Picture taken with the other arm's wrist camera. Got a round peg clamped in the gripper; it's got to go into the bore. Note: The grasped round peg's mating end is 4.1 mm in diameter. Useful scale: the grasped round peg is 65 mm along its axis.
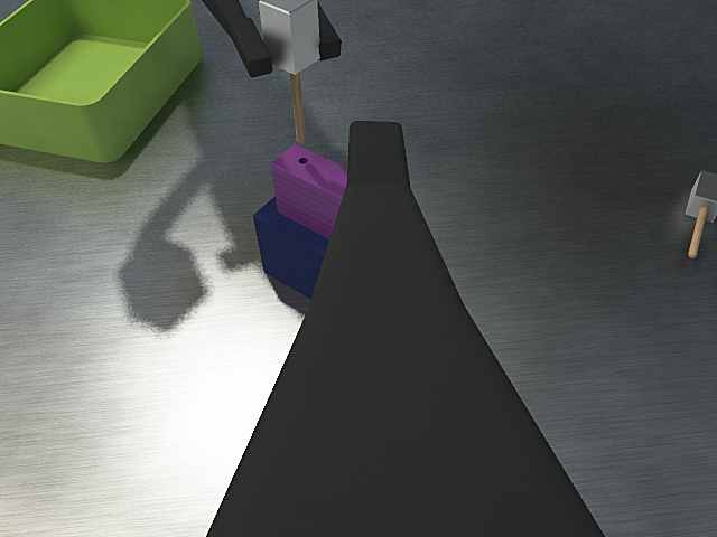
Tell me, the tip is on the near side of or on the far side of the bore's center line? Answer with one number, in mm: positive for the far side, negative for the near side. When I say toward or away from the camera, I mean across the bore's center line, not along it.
0.9

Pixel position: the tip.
(301, 143)

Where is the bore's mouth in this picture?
(303, 160)

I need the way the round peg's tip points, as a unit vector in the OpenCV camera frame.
[0.00, 0.65, 0.76]

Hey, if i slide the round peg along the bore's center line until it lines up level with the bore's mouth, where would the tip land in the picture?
(303, 159)

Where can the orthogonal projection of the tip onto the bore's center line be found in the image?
(301, 144)

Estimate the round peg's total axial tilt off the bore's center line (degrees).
0°
